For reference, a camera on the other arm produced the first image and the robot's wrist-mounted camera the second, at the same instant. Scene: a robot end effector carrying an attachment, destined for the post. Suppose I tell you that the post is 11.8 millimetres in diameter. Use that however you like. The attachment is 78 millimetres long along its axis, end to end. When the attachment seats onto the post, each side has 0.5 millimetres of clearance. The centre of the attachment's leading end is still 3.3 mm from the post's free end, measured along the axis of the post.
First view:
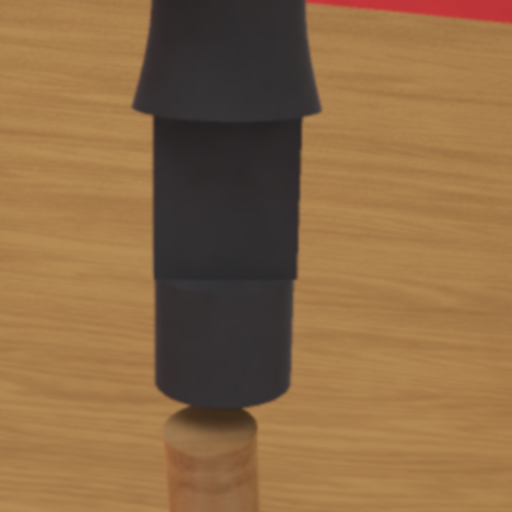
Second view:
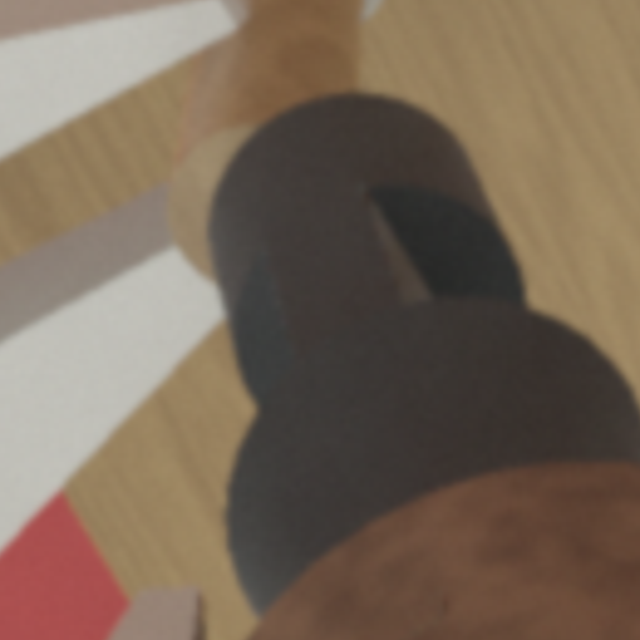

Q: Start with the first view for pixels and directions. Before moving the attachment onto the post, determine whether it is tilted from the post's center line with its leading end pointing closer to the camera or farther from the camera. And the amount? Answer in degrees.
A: Closer, 9°

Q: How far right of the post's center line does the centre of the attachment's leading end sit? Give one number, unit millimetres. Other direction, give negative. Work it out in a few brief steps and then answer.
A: Leading end at (222, 382), post at (209, 428)
Gap along the axis ≈ 3.3 mm
Pushed straight on, it lands at (223, 404)
Its miss has a component of 15.1 px right
Scale that way ≈ 7.88 px/mm
Offset = 15.1 / 7.88 = 1.9 mm
So: +1.9

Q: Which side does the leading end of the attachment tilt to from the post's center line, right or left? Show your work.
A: Leading end at (222, 382)
30 mm back along its center line: (226, 151)
If it were straight, that would be at (211, 161)
The difference has a component of 16.1 px right
At about 8.4 px/mm, that's 16.1 / 8.4 = 1.9 mm
Its tail end leans asin(1.9 / 30) = 4° that way, so its leading end points left
So: Left

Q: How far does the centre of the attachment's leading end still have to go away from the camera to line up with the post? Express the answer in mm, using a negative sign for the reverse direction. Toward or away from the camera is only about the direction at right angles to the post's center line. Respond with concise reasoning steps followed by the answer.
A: The first view: leading end at (222, 382), post at (209, 428)
The second view: leading end at (345, 220), post at (260, 210)
Let g be the gap along the axis, d the offset away from the first view's camera, and s the offset to the right in the first view
s ≈ 1.9 mm
In the first view it looks 5.6 mm out along the axis: 0.83 g + 0.55 d = 5.6
In the second view it looks 5.4 mm across the axis (right is positive): 0.82 d + 0.57 s = 5.4
Solving: g = 3.3 mm, d = 5.3 mm
So: -5.3

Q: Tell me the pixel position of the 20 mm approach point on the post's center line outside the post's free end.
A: (201, 284)

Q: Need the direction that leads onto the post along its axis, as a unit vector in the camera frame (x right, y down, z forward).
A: [0.04, 0.92, 0.40]

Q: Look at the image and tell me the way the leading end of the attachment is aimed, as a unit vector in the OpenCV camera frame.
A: [-0.02, 0.97, 0.25]

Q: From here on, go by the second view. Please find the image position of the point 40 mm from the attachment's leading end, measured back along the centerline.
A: (458, 543)

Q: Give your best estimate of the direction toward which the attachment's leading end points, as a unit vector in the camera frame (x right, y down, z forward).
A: [-0.22, -0.24, 0.95]

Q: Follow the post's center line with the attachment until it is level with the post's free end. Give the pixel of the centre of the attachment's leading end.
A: (347, 198)

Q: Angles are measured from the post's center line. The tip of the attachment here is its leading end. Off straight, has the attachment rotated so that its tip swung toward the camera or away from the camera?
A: Away from the camera
